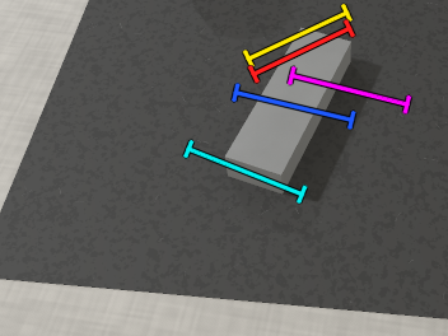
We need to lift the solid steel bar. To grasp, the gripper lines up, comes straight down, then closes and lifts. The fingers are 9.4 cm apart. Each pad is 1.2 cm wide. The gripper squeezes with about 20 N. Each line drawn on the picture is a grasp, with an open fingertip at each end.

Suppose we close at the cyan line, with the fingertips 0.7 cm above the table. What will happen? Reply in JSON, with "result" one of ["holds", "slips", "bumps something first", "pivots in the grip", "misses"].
{"result": "pivots in the grip"}
